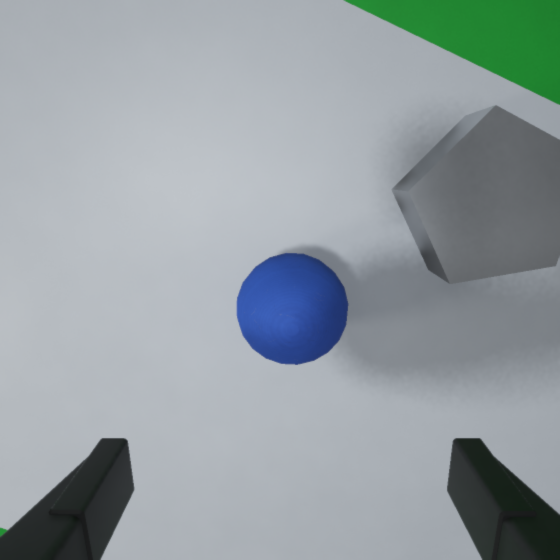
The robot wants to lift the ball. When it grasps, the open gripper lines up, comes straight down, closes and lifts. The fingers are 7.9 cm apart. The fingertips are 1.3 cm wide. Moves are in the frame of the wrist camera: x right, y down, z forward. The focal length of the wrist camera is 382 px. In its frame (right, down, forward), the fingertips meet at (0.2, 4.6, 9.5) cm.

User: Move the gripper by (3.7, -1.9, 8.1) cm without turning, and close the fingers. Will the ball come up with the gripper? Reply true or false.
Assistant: false
